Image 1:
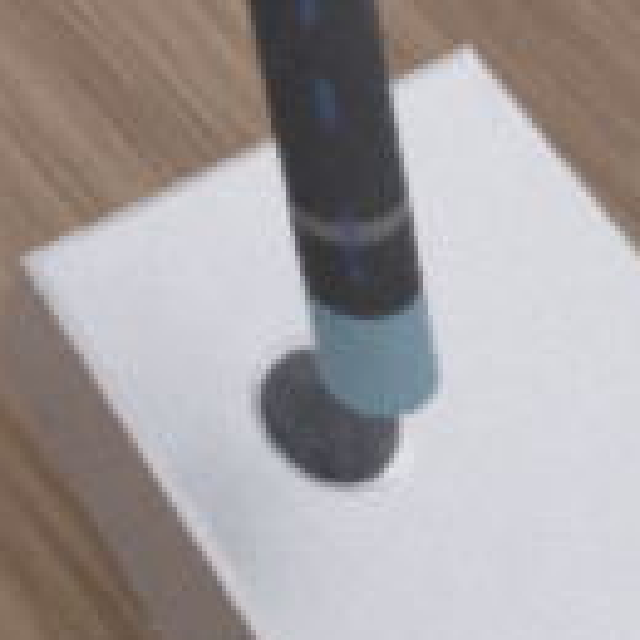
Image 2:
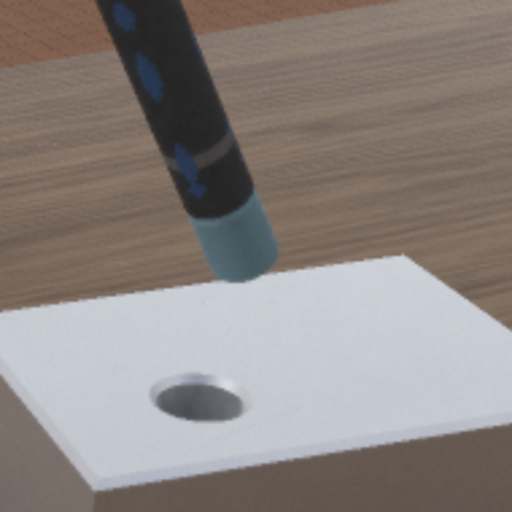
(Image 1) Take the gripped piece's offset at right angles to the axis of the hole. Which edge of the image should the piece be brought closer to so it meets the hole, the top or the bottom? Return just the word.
top

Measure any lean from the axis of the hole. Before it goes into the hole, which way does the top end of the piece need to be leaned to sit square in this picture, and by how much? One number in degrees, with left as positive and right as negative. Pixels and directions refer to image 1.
-13°

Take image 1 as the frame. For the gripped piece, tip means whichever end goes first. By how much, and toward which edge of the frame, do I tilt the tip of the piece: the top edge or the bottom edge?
24° toward the top edge

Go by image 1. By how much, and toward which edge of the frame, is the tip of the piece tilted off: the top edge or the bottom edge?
24° toward the bottom edge

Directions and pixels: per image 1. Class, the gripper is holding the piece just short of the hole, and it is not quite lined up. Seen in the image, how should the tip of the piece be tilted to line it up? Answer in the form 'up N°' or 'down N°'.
up 24°

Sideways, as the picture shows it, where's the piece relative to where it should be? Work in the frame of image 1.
Too far left

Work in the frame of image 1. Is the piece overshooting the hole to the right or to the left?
left
